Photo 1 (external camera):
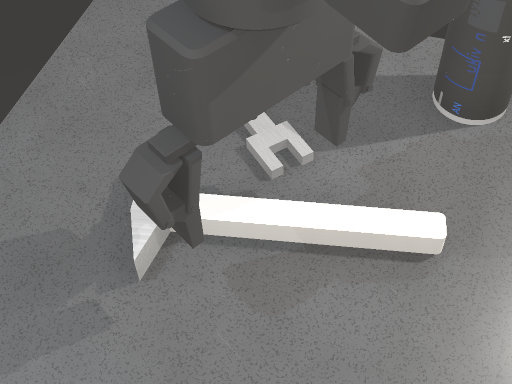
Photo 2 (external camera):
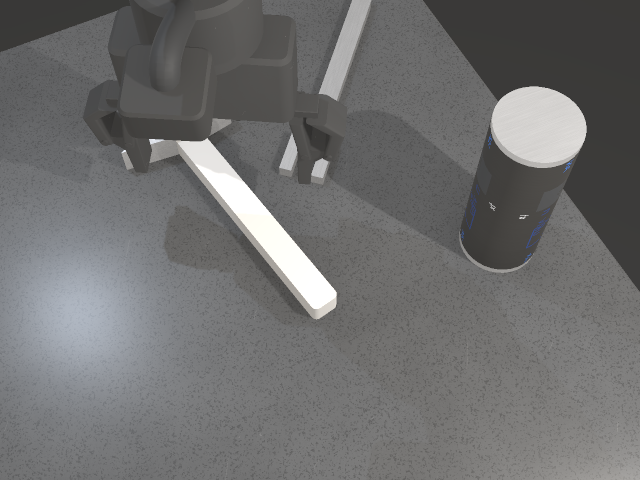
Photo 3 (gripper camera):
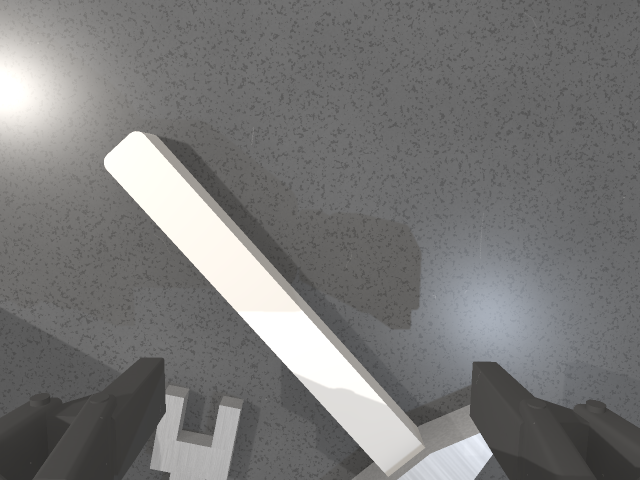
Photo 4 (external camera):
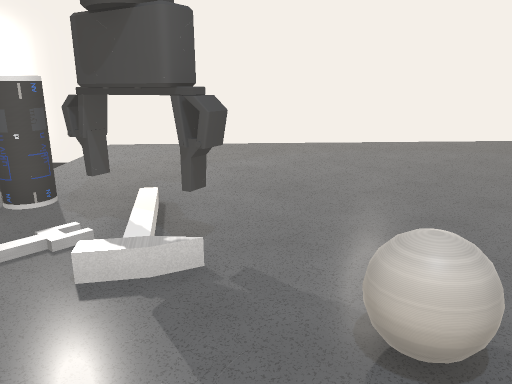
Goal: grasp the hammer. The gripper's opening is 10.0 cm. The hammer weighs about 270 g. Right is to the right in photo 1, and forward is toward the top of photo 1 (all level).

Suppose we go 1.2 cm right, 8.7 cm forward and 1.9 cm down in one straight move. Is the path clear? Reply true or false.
true
